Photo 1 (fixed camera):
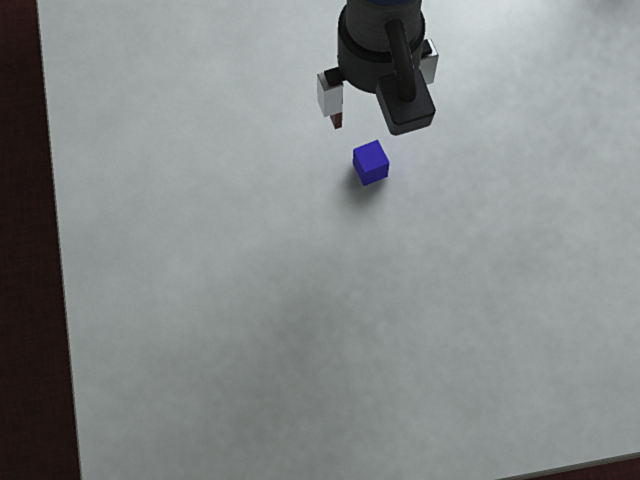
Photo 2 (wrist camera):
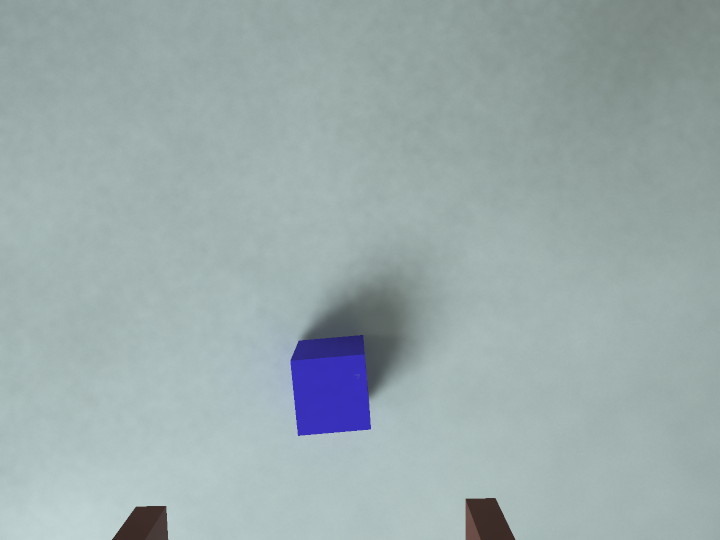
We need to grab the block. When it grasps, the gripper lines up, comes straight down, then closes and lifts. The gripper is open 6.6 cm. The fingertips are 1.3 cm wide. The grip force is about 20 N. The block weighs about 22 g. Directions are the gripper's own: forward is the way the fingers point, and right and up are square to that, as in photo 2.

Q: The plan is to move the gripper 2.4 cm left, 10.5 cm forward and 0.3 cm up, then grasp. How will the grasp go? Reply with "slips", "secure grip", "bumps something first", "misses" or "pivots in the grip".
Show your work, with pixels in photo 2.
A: Open fingertips: (190, 383) and (357, 379)
Their height above the table: 1.1 cm
Way in: a finger hits the block at (362, 409).
Answer: bumps something first

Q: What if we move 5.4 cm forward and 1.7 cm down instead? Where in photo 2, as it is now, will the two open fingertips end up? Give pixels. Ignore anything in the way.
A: (224, 491) and (433, 486)

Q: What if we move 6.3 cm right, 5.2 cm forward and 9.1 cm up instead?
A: (423, 138) and (646, 133)
